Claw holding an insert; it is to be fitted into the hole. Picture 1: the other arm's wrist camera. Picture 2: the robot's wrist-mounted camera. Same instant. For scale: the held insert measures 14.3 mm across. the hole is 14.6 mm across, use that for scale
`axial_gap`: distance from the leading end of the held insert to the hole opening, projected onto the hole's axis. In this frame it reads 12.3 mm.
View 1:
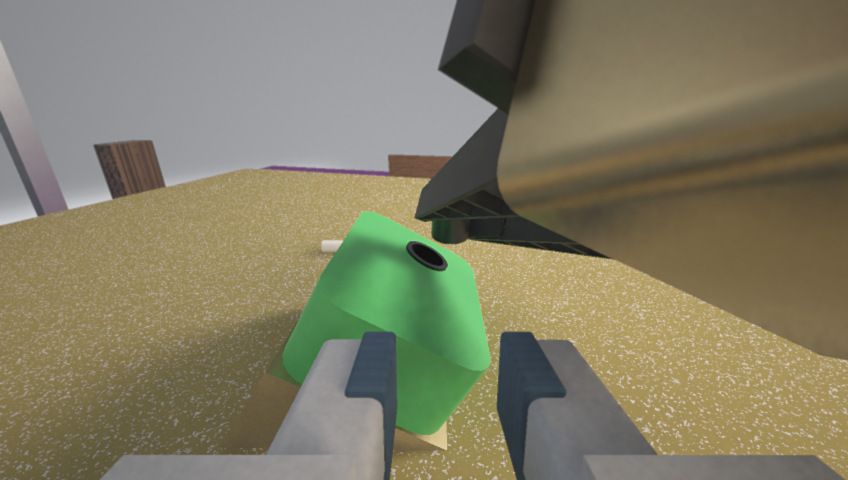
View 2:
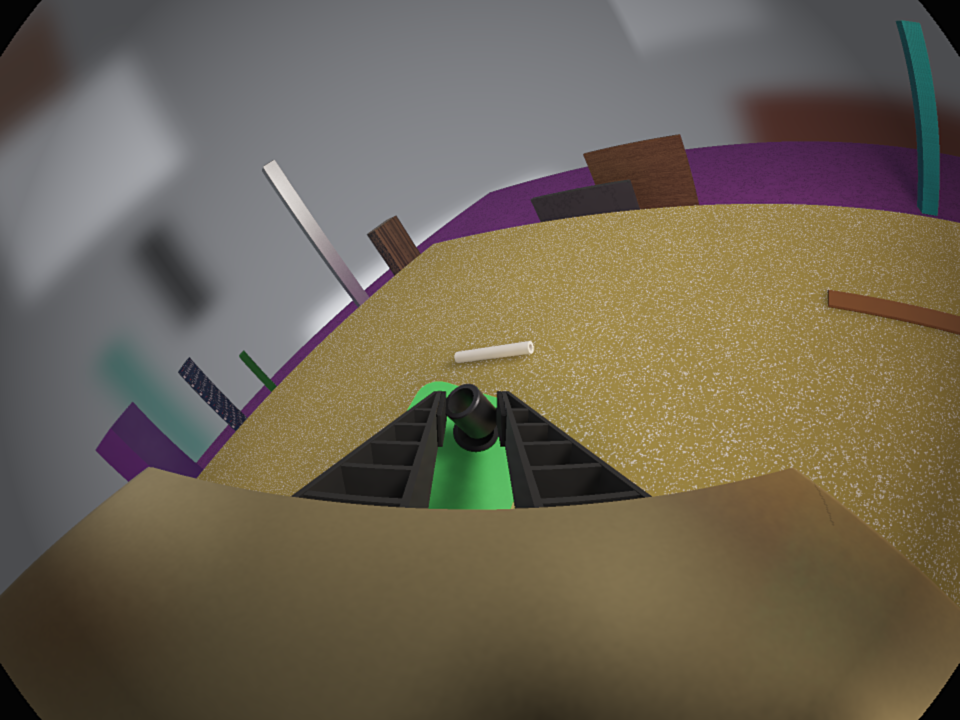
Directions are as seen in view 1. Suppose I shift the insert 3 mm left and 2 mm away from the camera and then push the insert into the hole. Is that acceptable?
Not yet. Swing the insert's rear end 26° right and 16° away from the camera, pivoting on its leading end. Then make that move, and guide it straight in.

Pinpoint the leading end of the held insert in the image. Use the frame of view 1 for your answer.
(450, 234)

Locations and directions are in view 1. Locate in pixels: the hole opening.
(427, 254)

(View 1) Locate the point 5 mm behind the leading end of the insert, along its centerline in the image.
(450, 223)

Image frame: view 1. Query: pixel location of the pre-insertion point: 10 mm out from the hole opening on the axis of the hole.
(440, 234)

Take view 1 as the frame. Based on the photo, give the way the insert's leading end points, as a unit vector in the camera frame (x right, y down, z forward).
[0.01, 0.86, 0.51]

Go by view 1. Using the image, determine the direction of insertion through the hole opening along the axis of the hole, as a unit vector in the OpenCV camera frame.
[-0.48, 0.81, 0.34]

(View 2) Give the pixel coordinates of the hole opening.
(475, 430)

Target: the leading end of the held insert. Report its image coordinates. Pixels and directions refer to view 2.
(481, 421)

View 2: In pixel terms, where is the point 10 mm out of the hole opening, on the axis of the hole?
(476, 417)

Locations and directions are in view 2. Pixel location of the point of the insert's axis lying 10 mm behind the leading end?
(467, 407)

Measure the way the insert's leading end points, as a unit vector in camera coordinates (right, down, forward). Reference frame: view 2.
[0.48, 0.60, 0.64]

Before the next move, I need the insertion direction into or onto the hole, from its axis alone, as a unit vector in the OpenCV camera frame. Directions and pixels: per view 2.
[-0.02, 0.67, 0.74]

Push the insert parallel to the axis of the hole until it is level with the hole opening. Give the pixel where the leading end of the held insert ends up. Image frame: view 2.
(480, 437)

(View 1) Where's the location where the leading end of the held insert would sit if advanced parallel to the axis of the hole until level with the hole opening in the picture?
(434, 260)
